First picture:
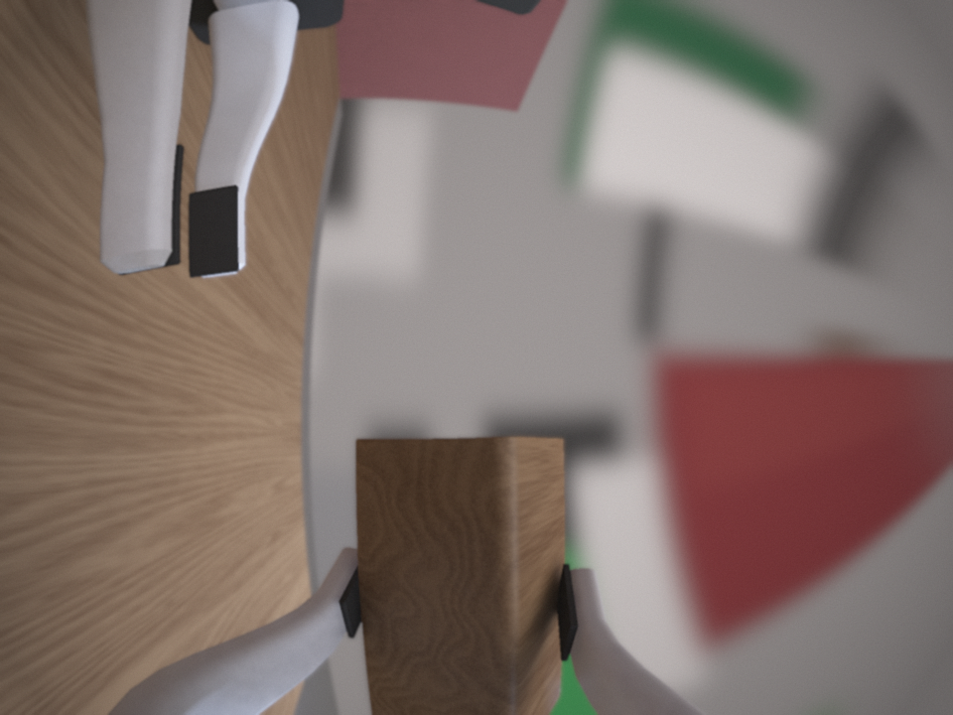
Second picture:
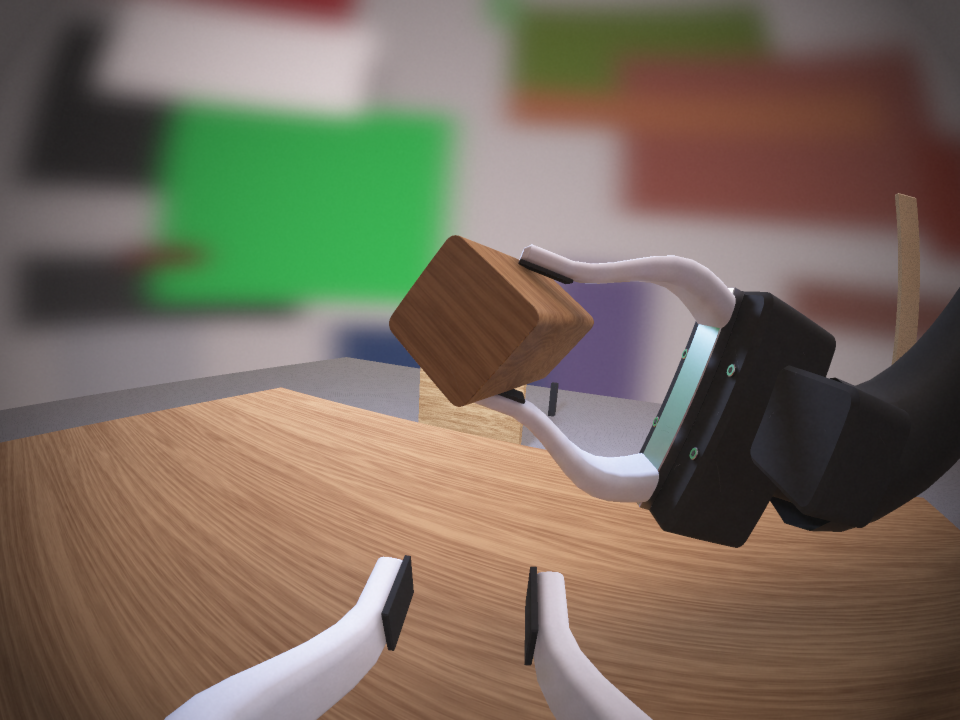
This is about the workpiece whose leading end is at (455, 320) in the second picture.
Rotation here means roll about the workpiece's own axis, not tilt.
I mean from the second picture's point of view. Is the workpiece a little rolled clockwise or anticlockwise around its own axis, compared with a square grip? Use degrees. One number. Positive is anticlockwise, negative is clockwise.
-22
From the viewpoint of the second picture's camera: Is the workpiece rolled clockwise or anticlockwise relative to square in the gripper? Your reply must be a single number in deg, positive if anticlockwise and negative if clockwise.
-22
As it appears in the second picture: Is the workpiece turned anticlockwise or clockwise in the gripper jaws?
Clockwise
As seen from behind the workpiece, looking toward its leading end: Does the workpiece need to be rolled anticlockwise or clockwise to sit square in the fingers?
Clockwise
